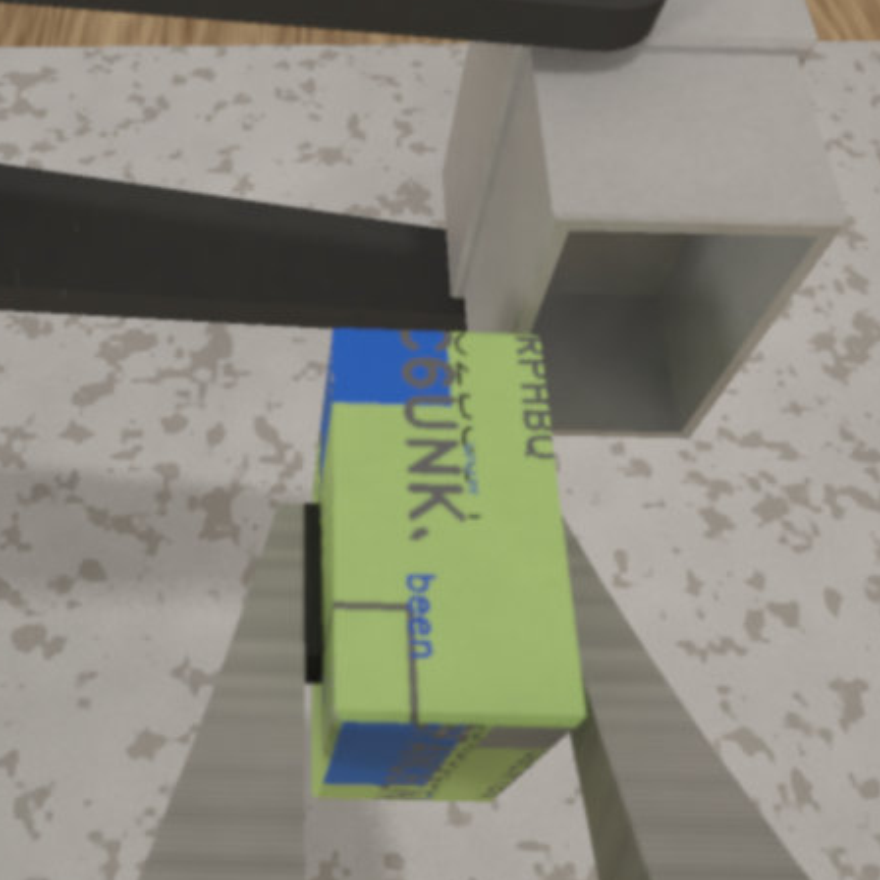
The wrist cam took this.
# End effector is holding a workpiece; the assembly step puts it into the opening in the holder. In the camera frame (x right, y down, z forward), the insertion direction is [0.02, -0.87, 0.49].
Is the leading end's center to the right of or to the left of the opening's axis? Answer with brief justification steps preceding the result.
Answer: Leading end at (410, 417), opening at (633, 346)
Gap along the axis ≈ 8.3 mm
Pushed straight in, it lands at (407, 348)
Its miss has a component of 224.3 px to the left
Scale that way ≈ 9.85 px/mm
Offset = 224.3 / 9.85 = 22.8 mm
So: Left
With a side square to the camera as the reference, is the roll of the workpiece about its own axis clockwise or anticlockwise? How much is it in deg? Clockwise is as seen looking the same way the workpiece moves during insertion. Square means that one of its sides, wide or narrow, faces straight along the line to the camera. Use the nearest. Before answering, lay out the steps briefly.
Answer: Across its leading end, its midline runs from (326, 414) to (494, 419)
Square to the camera, that would run from (327, 421) to (496, 413)
So it's rolled about 9° clockwise
So: 9 degrees clockwise
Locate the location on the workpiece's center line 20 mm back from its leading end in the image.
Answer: (420, 606)
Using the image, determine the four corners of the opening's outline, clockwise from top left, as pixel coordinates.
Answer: (569, 230), (819, 236), (681, 432), (493, 428)
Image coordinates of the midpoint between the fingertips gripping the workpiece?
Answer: (416, 519)
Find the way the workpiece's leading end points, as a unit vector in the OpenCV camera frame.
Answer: [0.02, -0.87, 0.49]
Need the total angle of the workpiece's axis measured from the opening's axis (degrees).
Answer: 0
